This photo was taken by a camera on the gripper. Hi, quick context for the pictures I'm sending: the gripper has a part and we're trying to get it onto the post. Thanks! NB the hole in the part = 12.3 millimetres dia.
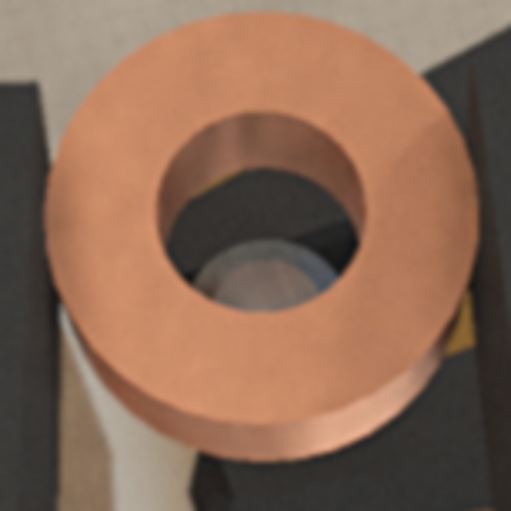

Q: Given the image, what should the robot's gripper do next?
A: It's lined up and straight, so slide it straight on.
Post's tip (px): [267, 313]
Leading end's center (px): [263, 260]
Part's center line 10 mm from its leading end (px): [260, 210]
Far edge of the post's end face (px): [265, 260]
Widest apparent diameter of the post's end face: 111 px
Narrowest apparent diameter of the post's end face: 106 px
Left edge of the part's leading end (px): [61, 267]
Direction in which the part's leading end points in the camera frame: [0.04, 0.37, 0.93]
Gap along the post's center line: 10.6 mm
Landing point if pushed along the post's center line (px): [264, 307]
